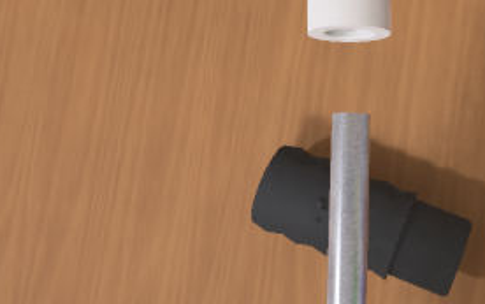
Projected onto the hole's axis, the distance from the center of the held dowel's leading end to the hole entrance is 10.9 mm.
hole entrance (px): (349, 34)
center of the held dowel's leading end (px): (351, 114)
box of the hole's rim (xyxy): [324, 28, 373, 38]
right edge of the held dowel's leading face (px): (370, 115)
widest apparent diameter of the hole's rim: 49 px
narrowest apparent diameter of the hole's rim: 10 px
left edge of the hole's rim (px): (324, 33)
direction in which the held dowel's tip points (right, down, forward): [0.02, -0.98, 0.18]
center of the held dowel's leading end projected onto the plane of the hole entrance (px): (351, 44)
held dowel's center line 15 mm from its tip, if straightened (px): (351, 215)
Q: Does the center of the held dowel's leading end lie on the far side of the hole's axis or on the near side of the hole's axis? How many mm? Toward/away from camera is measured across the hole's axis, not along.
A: 8.1 mm to the far side
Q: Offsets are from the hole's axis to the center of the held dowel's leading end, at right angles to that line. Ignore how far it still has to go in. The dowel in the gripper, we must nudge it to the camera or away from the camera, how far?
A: To the camera, 8.1 mm.
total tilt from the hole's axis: 1°
